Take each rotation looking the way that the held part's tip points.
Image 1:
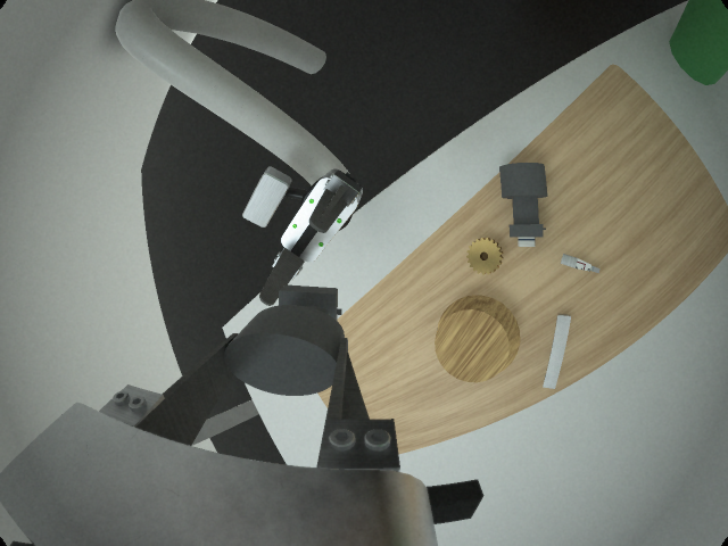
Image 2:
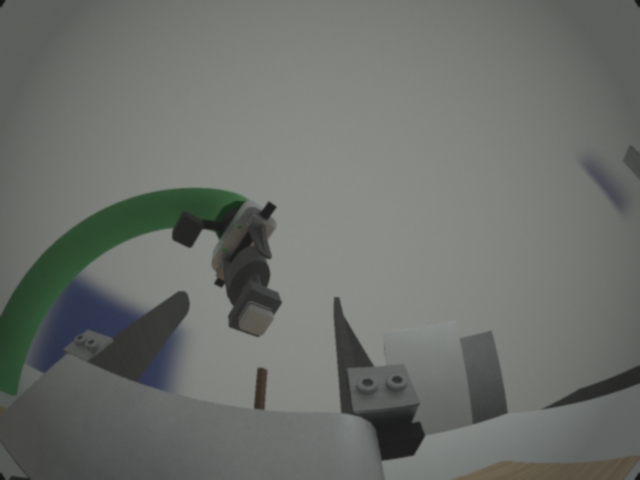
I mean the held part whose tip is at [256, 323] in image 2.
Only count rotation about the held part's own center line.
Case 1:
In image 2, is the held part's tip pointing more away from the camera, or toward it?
Toward
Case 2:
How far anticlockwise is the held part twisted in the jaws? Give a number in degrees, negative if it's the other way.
-3.4
